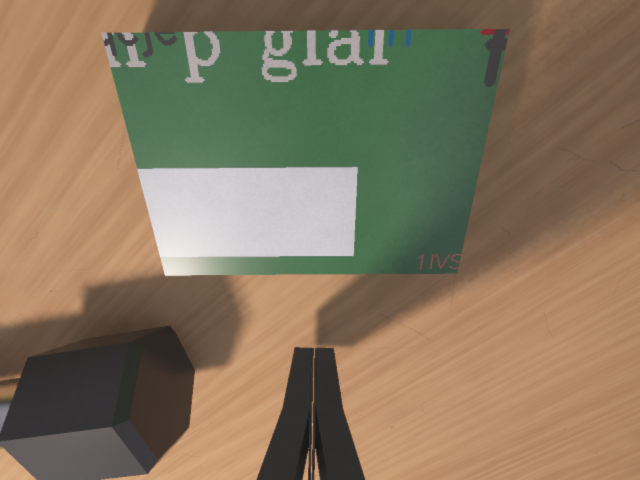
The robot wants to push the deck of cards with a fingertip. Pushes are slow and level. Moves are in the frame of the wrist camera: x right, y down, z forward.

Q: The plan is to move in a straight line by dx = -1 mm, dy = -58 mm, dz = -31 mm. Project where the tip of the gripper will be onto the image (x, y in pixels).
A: (308, 204)

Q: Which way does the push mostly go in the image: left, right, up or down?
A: up

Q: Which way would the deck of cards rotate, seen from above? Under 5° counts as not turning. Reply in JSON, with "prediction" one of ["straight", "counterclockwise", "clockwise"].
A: {"prediction": "straight"}

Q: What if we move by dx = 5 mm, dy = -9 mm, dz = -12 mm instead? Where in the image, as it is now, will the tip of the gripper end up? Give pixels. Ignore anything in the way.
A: (326, 352)

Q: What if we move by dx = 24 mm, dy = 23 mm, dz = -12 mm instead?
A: (383, 444)
